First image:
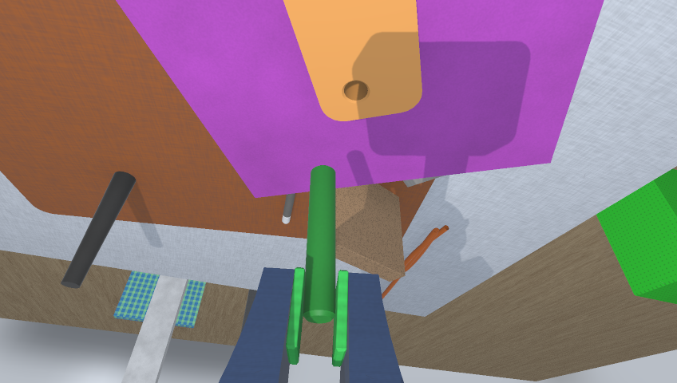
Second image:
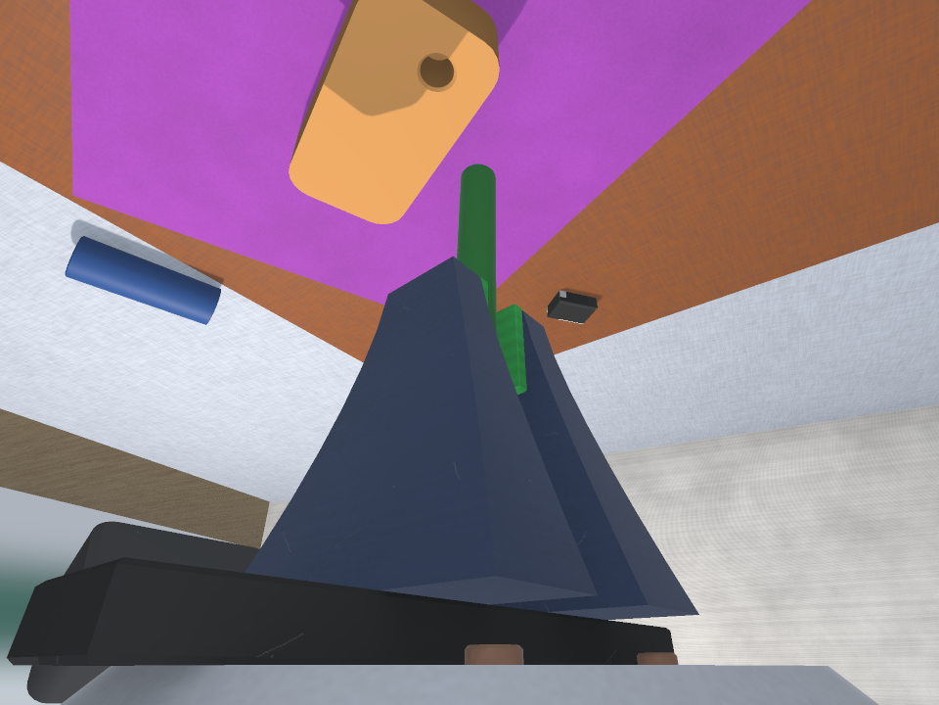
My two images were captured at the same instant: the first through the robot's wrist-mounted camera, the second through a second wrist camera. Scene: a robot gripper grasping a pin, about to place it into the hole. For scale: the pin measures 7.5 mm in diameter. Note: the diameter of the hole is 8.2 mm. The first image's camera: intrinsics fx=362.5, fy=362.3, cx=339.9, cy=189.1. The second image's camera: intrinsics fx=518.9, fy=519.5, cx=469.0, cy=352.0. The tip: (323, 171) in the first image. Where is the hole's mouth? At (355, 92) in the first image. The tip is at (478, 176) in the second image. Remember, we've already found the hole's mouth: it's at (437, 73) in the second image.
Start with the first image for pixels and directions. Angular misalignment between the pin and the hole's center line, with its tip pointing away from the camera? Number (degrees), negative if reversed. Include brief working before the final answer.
Tip at (323, 171)
30 mm back along its center line: (320, 263)
If it were straight, that would be at (315, 263)
The difference has a component of 0.1 px farther from the camera
At about 1.8 px/mm, that's 0.1 / 1.8 = 0.1 mm
Its back end leans asin(0.1 / 30) = 0° that way
Answer: 0
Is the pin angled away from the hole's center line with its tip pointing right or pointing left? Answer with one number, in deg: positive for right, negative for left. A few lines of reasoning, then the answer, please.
Tip at (323, 171)
30 mm back along its center line: (320, 263)
If it were straight, that would be at (315, 263)
The difference has a component of 4.8 px right
At about 4.02 px/mm, that's 4.8 / 4.02 = 1.2 mm
Its back end leans asin(1.2 / 30) = 2° that way, so its tip points left
Answer: -2
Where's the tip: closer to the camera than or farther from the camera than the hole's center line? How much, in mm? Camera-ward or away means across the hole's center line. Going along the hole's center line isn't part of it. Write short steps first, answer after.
The first image: tip at (323, 171), hole at (355, 92)
The second image: tip at (478, 176), hole at (437, 73)
Let g be the gap along the axis, d the offset away from the first image's camera, and s the offset to the right in the first image
s ≈ -9.2 mm
In the first image it looks 22.9 mm out along the axis: 0.61 g + 0.79 d + 0.05 s = 22.9
In the second image it looks 18.6 mm out along the axis: 0.51 g - 0.64 d - 0.57 s = 18.6
Solving: g = 32.1 mm, d = 4.7 mm
Answer: 4.7 mm farther
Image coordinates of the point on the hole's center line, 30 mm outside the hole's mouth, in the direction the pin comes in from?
(355, 156)
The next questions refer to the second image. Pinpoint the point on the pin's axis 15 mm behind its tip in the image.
(477, 225)
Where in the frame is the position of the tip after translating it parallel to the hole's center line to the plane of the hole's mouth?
(477, 87)
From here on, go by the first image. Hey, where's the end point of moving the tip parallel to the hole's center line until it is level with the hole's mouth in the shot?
(328, 101)
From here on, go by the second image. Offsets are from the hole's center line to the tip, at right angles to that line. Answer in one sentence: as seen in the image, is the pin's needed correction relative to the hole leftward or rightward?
Its needed correction is leftward.
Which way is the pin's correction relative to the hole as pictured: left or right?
Left
